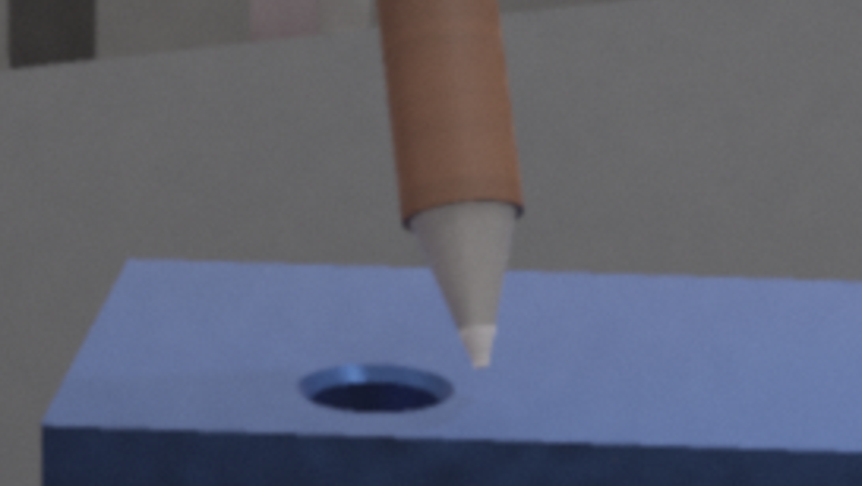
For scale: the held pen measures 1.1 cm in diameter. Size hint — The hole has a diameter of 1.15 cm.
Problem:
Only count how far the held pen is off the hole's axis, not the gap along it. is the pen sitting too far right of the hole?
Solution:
yes
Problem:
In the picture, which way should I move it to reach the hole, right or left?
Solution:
left
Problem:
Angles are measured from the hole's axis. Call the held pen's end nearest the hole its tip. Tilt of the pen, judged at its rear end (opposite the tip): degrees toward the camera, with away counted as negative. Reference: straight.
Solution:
-30°
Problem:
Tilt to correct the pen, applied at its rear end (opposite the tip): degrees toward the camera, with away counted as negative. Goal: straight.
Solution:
30°
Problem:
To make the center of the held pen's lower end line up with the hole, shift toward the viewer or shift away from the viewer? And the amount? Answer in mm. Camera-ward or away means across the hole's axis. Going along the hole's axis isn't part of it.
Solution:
0.9 mm away
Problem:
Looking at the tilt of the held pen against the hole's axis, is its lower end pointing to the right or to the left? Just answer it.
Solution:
Right
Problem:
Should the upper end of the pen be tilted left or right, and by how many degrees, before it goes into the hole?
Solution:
Right, 8 degrees
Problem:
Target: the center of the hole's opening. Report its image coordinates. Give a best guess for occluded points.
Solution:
(375, 388)
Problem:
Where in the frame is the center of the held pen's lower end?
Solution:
(481, 367)
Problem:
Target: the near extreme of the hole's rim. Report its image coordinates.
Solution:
(373, 409)
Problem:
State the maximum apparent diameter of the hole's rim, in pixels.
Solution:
131
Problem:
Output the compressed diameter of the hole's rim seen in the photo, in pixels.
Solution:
41
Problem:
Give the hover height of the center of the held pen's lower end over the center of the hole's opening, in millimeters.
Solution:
2.4
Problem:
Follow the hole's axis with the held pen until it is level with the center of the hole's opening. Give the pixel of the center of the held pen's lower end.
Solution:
(480, 394)
